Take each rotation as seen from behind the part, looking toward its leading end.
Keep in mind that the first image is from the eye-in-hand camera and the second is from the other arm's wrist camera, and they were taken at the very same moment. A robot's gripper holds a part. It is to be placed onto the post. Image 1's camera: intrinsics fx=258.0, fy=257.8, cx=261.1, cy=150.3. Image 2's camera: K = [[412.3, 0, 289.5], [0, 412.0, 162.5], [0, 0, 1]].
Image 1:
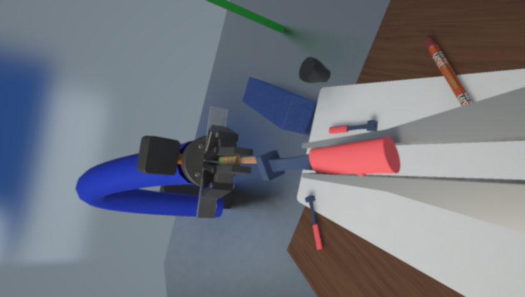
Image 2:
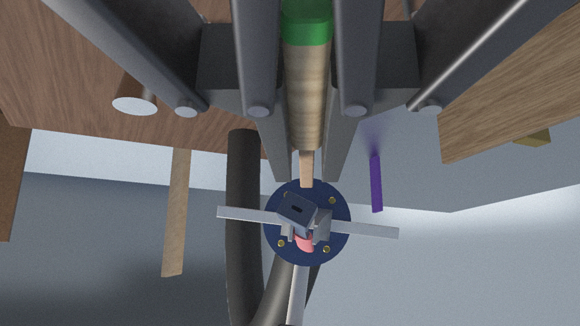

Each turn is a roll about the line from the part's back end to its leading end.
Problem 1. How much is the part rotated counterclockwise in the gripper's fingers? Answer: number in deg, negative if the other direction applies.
21

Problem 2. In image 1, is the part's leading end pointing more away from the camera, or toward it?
Away
